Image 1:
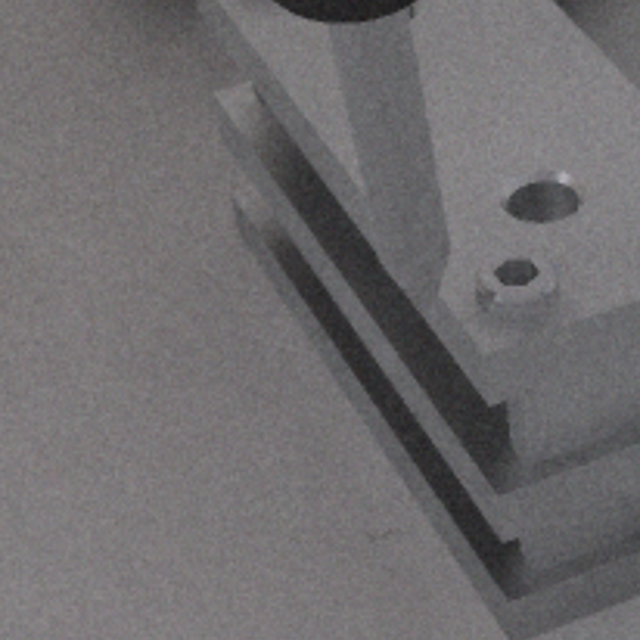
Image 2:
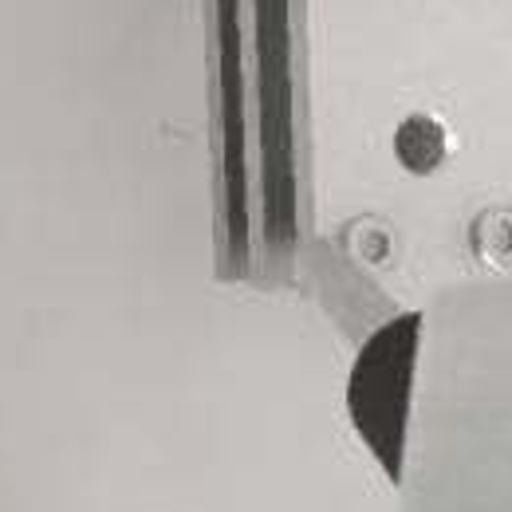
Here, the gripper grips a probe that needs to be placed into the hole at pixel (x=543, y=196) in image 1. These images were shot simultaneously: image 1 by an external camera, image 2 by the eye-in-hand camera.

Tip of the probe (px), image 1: [427, 312]
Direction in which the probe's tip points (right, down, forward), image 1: [0.12, 0.54, 0.83]
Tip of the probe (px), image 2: [300, 239]
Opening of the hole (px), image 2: [424, 143]
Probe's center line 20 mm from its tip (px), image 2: [354, 302]
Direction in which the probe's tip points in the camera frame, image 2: [-0.34, -0.29, 0.89]
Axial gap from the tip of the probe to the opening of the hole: 0 mm
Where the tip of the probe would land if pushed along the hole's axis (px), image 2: [299, 238]
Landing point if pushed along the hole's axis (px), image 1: [427, 314]
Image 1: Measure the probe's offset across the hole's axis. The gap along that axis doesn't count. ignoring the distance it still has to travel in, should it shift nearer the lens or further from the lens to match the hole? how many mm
further from the lens, 14 mm
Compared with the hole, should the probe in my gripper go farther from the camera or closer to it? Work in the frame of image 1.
It should go farther from the camera.
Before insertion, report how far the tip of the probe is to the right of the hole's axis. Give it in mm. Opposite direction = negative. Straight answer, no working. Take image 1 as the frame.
-10
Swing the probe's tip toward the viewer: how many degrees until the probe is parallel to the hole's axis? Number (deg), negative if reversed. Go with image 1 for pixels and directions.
15
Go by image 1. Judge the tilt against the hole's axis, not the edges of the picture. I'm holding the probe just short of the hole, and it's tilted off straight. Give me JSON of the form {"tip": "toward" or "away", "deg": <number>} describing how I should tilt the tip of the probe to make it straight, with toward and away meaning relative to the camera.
{"tip": "toward", "deg": 15}
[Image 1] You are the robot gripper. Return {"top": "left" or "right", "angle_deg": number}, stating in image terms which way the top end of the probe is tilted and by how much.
{"top": "left", "angle_deg": 2}
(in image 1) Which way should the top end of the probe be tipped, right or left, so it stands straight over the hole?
It should be tipped right.
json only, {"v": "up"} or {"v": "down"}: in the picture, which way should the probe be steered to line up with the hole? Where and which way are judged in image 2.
{"v": "up"}
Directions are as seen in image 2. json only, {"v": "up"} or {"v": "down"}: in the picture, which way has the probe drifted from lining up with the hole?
{"v": "down"}
